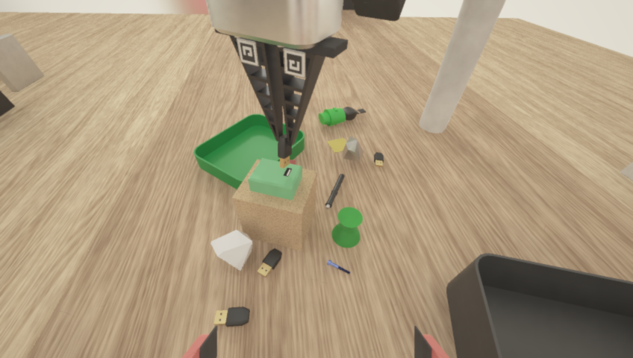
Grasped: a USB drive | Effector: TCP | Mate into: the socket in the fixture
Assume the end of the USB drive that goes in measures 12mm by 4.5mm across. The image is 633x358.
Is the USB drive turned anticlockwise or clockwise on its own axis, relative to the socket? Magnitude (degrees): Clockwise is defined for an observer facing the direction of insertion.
Hard to tell from this view: somewhere between 22° clockwise and 9° anticlockwise. A closer look or another angle would help.
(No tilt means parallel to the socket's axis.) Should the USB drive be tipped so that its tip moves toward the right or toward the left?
Its tip should move toward the right.
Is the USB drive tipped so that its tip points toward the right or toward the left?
Its tip points toward the left.
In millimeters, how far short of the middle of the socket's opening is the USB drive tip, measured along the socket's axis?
8.6 mm
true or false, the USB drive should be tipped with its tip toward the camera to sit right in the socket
false
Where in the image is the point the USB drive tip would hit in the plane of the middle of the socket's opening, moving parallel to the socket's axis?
(285, 171)
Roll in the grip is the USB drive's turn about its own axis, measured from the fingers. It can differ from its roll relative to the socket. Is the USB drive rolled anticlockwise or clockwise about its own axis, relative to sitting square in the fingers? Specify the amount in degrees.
Hard to tell from this view: probably between 5° clockwise and 25° anticlockwise. I'd look again from closer, or from another side.
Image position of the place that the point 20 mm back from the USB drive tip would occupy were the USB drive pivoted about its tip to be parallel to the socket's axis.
(283, 150)
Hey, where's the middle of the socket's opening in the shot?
(287, 172)
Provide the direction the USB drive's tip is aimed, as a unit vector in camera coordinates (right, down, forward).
[-0.08, 0.85, 0.51]
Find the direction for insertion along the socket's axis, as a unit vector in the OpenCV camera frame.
[-0.04, 0.70, 0.71]
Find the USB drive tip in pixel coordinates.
(284, 165)
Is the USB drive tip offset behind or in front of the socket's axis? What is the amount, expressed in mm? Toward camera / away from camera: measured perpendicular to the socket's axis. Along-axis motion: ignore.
0.8 mm behind
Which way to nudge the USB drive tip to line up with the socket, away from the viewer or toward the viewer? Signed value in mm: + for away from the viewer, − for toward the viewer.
-0.8
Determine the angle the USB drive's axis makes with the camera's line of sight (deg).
62
